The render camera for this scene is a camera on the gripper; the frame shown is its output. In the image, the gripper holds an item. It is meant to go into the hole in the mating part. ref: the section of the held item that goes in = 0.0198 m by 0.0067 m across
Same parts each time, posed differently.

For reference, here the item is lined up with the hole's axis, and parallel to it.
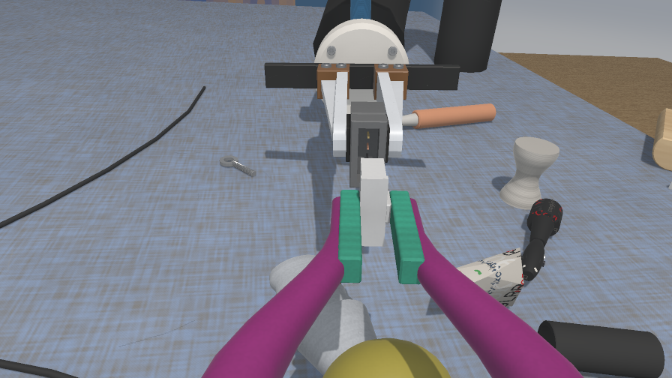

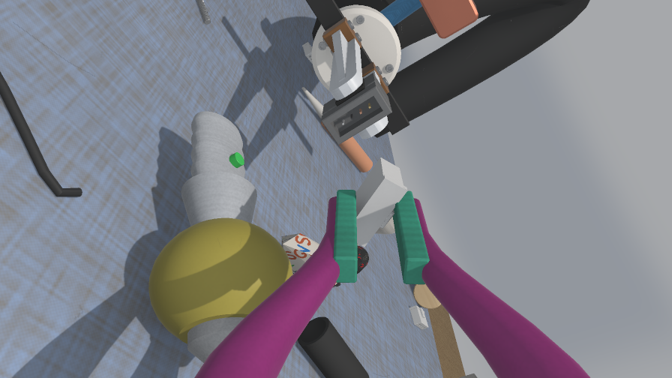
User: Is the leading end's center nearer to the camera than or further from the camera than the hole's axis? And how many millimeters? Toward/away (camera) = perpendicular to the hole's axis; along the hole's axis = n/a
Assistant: 6.0 mm further

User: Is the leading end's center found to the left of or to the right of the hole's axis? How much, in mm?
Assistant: 3.7 mm right

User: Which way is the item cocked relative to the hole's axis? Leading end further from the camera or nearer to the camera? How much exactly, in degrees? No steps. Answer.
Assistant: 0°
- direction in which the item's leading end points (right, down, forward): [0.03, -0.47, 0.88]
